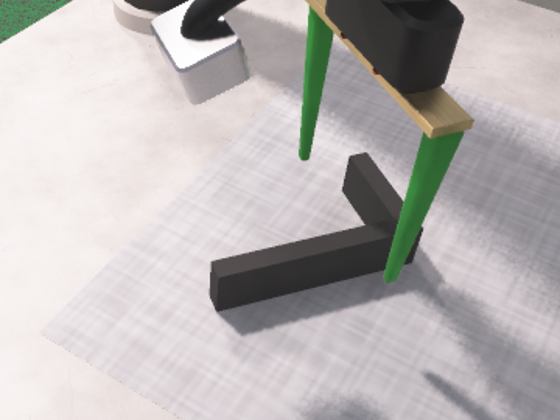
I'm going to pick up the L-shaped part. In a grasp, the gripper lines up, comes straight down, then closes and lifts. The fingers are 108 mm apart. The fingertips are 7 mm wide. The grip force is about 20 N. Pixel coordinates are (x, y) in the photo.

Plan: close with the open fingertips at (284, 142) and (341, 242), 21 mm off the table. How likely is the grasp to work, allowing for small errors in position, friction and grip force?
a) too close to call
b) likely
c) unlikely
c
